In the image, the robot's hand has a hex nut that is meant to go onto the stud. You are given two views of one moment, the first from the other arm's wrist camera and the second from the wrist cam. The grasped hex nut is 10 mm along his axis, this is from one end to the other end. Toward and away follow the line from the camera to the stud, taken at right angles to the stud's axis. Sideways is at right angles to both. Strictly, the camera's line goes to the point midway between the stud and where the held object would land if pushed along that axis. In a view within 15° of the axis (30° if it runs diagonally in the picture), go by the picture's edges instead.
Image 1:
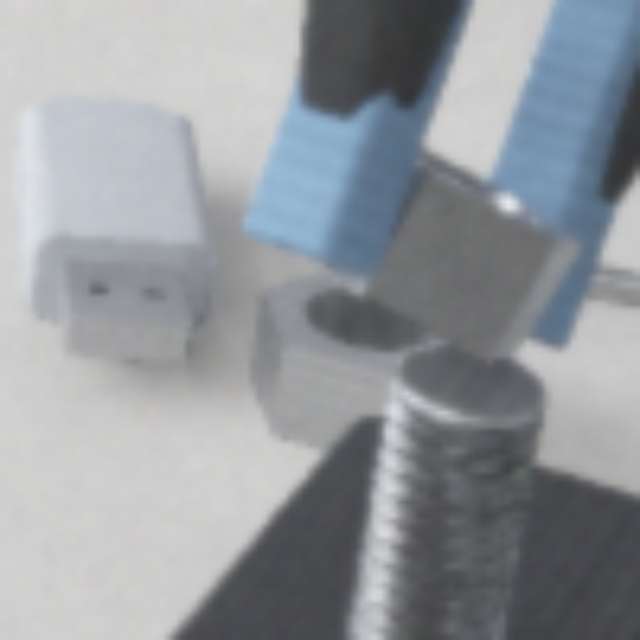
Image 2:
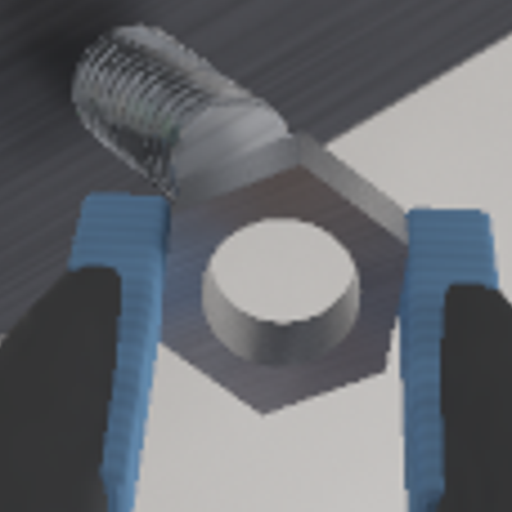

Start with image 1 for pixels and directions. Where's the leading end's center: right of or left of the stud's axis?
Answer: Left
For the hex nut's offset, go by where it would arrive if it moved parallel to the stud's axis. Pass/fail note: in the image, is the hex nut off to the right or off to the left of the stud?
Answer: Off to the left
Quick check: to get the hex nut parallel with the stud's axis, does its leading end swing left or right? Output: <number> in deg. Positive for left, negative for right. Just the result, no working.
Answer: -20
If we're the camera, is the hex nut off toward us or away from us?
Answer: away from us
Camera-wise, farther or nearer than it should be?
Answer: Farther
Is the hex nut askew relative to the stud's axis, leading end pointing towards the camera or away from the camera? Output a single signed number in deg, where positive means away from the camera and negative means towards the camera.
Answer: -20
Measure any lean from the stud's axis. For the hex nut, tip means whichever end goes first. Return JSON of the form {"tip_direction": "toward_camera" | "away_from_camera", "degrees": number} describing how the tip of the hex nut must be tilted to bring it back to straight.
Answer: {"tip_direction": "away_from_camera", "degrees": 20}
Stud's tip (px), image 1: [471, 381]
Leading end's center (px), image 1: [391, 295]
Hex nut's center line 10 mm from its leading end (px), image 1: [459, 178]
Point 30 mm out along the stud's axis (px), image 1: [541, 7]
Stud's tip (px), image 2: [233, 165]
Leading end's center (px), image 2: [283, 253]
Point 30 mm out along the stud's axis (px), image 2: [409, 300]
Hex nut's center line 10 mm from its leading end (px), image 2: [281, 294]
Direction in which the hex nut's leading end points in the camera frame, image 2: [0.06, -0.48, 0.88]
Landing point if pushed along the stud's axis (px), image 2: [258, 233]
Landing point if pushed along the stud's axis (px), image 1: [381, 352]
